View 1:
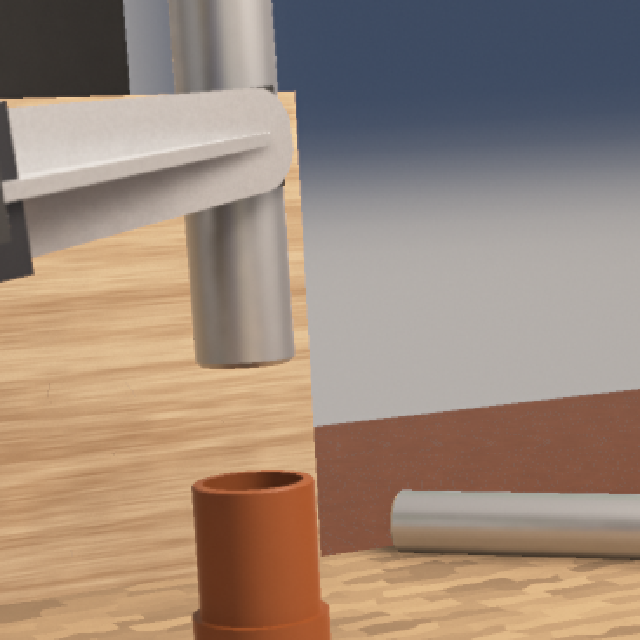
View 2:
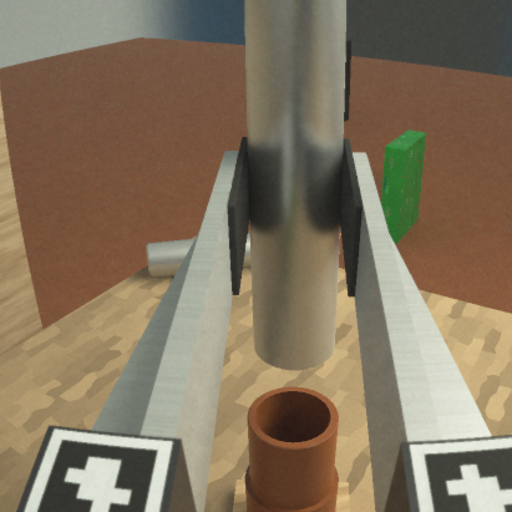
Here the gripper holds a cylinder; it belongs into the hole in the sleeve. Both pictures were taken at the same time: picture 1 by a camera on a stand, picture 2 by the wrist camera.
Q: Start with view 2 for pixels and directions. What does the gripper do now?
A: It's lined up and straight, so push it straight in.
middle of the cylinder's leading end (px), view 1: (245, 363)
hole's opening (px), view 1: (252, 480)
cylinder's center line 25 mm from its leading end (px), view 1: (238, 263)
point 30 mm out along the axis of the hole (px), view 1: (245, 362)
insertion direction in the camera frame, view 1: [0.05, 0.99, 0.14]
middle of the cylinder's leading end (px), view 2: (294, 347)
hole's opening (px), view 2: (293, 415)
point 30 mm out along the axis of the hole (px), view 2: (294, 347)
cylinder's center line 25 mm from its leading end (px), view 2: (294, 279)
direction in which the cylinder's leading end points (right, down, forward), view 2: [0.00, 0.93, 0.36]
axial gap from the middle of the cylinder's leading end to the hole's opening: 29.7 mm
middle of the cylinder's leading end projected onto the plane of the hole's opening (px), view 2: (293, 415)
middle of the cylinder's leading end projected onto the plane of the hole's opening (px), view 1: (252, 480)
